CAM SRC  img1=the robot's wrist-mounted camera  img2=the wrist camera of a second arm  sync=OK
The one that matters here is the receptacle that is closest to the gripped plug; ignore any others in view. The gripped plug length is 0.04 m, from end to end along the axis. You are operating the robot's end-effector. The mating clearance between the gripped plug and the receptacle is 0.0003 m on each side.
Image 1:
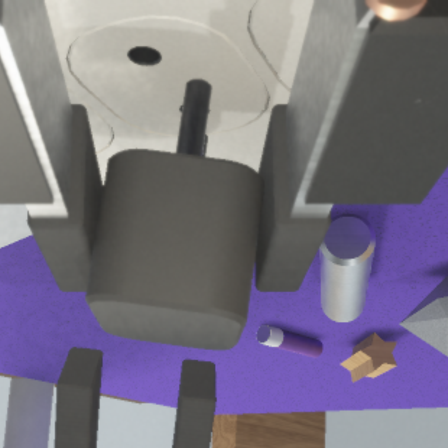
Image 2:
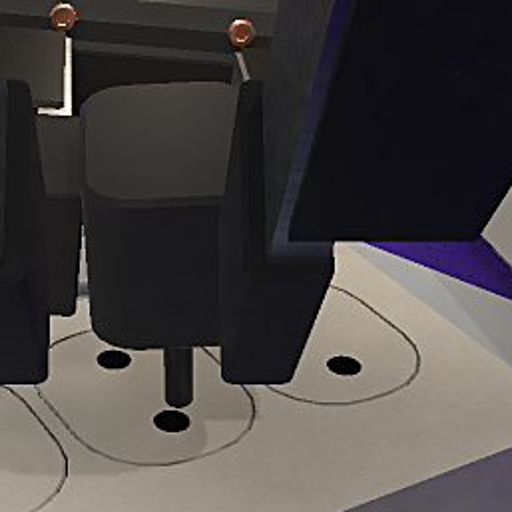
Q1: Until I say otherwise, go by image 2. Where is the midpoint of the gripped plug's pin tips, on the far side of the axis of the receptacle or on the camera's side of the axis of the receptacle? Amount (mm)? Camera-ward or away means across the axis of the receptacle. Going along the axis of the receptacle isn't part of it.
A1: 1 mm to the far side
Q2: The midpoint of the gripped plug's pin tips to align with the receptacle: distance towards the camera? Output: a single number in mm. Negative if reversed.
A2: 1
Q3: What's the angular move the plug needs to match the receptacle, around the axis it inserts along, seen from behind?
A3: 27.3 degrees counterclockwise
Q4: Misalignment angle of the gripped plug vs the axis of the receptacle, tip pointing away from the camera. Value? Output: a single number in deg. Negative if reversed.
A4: 2.7
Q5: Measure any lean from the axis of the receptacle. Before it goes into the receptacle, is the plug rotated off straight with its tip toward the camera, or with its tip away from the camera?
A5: It's rotated with its tip away from the camera.
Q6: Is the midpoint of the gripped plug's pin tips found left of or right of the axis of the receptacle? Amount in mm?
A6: 5 mm right
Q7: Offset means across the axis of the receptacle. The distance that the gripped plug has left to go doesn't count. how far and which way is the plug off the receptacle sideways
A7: 5 mm right
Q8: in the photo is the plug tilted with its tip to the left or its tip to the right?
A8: right
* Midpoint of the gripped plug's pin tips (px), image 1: (198, 110)
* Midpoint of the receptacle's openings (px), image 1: (171, 84)
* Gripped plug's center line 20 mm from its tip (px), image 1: (182, 218)
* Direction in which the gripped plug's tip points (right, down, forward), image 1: [0.14, -0.98, 0.16]
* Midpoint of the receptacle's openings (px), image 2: (142, 389)
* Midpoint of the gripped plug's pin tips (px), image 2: (175, 364)
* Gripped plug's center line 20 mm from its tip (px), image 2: (173, 257)
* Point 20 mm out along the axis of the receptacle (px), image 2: (146, 282)
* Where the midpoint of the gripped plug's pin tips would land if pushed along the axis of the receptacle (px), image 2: (173, 388)
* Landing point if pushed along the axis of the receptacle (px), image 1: (199, 85)
